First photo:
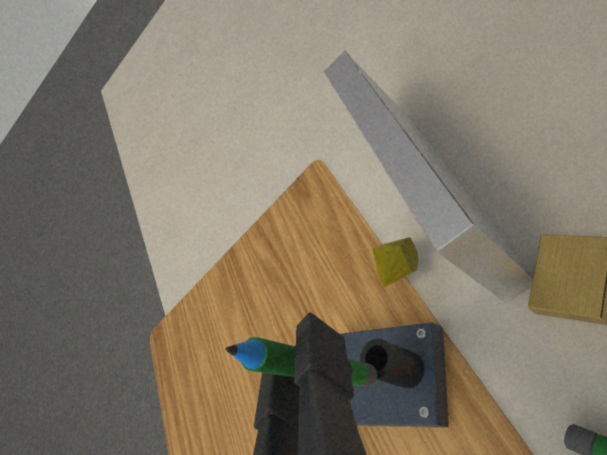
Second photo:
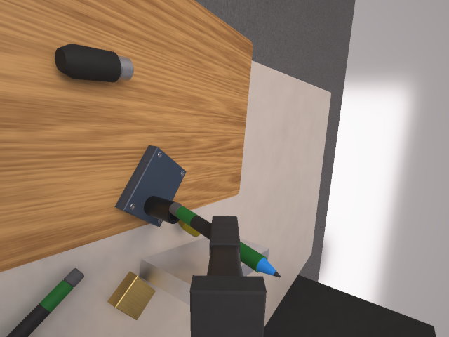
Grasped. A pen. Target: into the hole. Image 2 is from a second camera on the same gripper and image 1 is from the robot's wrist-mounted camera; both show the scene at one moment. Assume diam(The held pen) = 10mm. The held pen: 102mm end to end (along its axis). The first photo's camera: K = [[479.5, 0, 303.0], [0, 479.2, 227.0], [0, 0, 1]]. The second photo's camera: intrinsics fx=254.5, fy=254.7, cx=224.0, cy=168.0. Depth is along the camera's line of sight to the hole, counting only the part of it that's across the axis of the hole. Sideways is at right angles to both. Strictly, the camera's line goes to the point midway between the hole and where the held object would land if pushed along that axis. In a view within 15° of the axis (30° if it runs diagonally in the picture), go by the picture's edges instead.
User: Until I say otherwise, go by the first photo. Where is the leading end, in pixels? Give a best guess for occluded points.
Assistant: [367, 375]
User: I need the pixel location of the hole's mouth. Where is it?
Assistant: [376, 358]
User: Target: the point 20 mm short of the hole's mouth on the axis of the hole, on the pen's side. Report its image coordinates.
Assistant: [350, 349]
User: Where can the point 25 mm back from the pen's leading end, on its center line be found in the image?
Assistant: [344, 370]
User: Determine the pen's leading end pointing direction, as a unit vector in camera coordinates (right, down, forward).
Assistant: [0.49, 0.32, 0.81]
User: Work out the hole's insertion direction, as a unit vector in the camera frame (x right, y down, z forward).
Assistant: [0.64, 0.37, 0.67]
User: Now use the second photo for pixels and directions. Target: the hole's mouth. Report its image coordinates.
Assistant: [175, 213]
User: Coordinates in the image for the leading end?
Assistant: [173, 207]
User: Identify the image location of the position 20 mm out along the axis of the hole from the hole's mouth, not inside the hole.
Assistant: [193, 219]
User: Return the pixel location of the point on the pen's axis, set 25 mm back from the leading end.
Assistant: [192, 219]
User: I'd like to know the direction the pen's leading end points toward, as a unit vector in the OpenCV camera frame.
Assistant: [-0.70, -0.27, 0.66]
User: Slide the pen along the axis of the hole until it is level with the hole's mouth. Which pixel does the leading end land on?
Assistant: [171, 206]
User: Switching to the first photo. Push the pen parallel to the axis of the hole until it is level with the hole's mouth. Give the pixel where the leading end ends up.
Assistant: [370, 376]
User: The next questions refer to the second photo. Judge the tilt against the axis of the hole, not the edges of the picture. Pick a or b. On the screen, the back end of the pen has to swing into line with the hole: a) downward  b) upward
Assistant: b
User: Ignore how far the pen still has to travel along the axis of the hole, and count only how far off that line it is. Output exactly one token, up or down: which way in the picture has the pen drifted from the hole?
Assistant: up
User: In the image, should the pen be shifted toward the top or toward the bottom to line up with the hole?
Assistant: Toward the bottom
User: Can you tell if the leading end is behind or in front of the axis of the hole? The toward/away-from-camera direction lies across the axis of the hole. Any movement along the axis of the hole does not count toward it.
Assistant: In front
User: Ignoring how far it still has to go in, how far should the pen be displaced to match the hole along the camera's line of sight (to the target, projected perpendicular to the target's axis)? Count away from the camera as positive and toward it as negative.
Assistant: +7.2 mm
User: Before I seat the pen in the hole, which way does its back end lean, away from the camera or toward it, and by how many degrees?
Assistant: Toward the camera, by 7 degrees.
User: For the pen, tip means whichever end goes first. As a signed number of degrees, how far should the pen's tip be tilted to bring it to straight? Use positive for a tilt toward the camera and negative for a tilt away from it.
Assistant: +7°
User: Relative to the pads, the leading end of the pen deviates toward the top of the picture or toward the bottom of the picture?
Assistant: Up
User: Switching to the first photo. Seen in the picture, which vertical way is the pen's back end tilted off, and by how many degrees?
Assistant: Down, 2°
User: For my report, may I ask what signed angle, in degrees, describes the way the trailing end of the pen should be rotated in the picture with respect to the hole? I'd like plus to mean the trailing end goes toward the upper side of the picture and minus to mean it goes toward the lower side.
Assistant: +2°
